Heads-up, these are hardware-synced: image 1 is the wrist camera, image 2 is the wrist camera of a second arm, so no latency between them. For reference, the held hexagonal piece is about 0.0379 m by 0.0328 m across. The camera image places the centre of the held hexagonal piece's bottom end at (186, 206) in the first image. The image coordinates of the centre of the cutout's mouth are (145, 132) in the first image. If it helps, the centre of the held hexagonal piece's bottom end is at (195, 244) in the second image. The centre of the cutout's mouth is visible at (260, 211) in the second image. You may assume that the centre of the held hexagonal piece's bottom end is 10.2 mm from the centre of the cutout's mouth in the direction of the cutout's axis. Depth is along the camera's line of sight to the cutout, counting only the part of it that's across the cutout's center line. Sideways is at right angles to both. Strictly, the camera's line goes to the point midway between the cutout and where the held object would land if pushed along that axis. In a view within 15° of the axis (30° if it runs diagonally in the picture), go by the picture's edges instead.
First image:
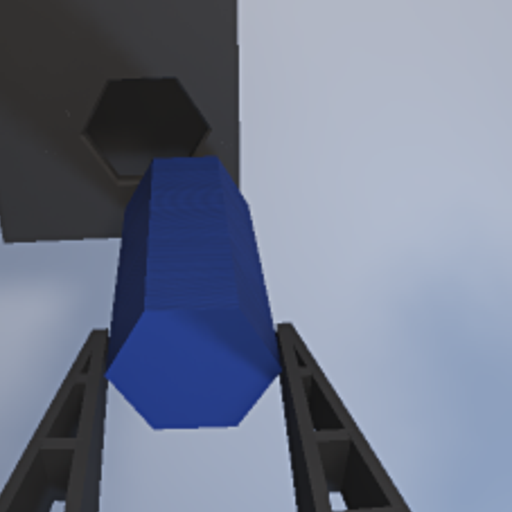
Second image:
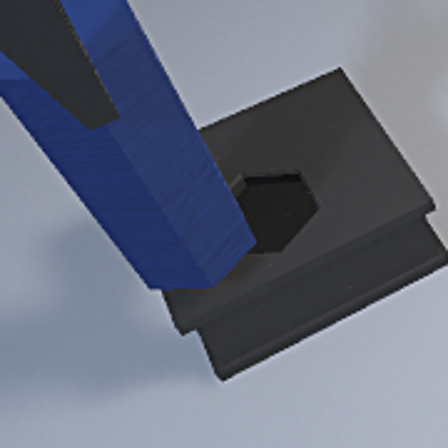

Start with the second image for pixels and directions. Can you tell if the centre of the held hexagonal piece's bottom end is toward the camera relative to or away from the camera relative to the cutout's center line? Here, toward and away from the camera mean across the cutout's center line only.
Toward
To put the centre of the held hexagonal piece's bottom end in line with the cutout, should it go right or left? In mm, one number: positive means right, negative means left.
21.9
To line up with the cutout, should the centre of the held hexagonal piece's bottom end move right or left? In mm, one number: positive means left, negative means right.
-21.9
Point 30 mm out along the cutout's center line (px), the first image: (141, 174)
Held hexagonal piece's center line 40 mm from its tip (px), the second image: (135, 152)
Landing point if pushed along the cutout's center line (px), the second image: (209, 264)
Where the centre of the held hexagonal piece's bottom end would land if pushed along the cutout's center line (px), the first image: (186, 191)
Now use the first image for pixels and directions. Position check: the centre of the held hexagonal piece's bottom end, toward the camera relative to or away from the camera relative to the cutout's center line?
Away
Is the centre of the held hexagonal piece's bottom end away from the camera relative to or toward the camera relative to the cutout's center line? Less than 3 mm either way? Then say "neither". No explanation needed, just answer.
Away
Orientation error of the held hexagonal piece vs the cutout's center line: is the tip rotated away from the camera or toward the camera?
Away
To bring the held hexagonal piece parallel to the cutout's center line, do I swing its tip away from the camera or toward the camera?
Toward
